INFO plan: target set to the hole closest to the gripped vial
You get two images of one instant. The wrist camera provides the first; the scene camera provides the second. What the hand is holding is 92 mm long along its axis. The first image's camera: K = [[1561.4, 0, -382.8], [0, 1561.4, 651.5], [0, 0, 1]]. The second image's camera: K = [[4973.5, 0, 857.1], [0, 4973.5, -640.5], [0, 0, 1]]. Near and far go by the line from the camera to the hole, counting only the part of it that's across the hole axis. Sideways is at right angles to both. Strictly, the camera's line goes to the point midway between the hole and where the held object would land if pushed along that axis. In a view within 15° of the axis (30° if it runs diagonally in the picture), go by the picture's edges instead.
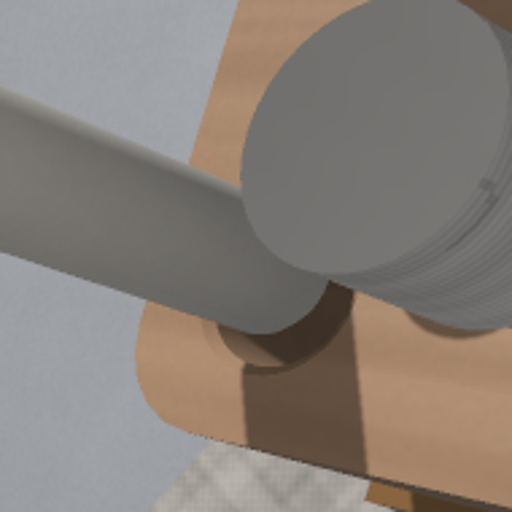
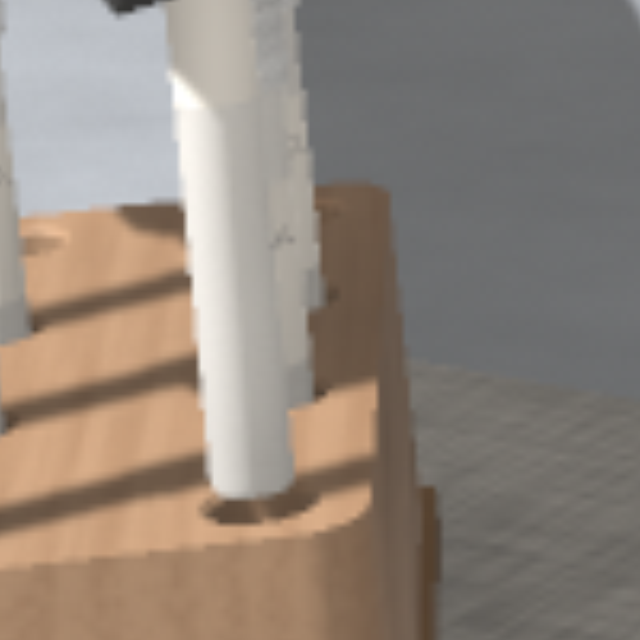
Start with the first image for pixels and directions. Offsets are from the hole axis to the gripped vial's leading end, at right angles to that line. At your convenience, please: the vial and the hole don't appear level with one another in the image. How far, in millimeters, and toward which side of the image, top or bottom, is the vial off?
Toward the top, 0.9 mm
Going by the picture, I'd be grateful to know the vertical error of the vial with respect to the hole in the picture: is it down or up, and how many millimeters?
Up, 0.9 mm
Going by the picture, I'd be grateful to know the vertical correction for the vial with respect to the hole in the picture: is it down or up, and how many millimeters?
Down, 0.9 mm
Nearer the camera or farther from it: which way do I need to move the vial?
Farther from it.
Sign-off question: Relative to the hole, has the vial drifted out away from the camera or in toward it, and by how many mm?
In toward the camera, 0.7 mm
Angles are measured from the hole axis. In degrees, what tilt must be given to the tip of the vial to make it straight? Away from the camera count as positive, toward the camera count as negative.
-2°
